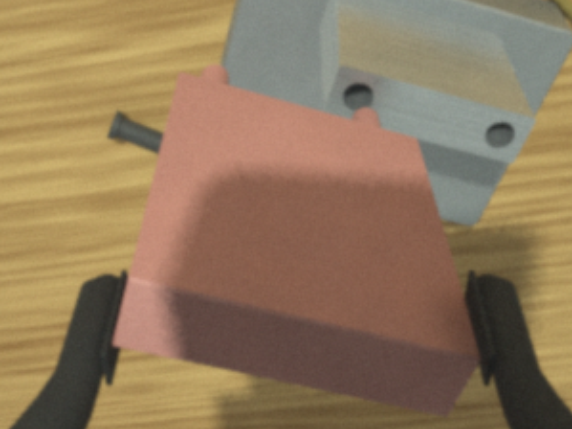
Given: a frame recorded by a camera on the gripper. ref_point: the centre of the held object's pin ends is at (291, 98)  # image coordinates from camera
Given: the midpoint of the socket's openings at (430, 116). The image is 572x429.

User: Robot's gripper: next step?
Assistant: Swing the held object's tail end 4 degrees away from the viewer, pivoting on its tip. Move the held object 28.6 mm to the right and 10.0 mm away from the viewer. Then push it straight in.
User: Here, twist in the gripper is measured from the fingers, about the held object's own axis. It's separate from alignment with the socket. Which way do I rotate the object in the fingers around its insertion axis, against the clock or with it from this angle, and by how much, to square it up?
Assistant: Against the clock, 17°
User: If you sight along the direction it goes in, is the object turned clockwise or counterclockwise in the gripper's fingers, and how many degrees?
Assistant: Clockwise, 17 degrees
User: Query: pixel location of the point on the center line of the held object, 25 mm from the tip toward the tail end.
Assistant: (293, 155)
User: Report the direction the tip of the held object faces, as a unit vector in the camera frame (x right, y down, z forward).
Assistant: [-0.02, -0.58, 0.81]
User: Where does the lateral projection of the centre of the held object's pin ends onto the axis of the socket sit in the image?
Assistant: (431, 121)
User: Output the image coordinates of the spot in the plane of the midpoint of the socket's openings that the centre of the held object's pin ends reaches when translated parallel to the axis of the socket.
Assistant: (291, 93)
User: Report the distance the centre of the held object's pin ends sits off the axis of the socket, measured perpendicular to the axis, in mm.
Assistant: 30.3
